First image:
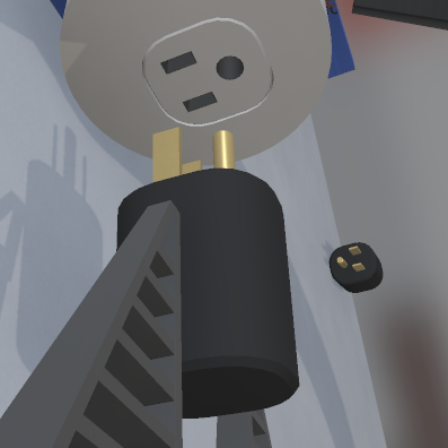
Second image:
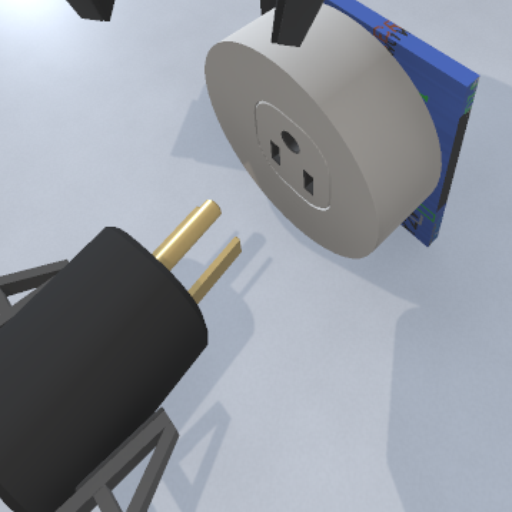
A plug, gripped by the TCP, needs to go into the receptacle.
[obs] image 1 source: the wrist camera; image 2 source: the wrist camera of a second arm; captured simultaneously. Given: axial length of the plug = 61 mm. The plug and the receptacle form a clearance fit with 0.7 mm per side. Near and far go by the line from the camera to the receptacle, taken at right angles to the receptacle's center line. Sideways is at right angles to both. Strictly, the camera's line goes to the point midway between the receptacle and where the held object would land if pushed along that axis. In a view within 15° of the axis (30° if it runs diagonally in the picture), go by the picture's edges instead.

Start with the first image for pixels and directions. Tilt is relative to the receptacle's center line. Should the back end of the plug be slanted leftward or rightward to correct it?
It should be slanted leftward.
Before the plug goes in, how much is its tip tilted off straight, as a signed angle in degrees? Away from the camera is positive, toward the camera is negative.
-9°
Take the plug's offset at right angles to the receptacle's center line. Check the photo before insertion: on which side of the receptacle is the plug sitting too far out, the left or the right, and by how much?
The left, 2.0 mm
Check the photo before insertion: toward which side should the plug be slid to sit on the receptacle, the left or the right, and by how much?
The right, 2.0 mm
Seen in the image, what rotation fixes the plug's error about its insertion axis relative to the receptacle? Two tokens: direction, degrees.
anticlockwise 2
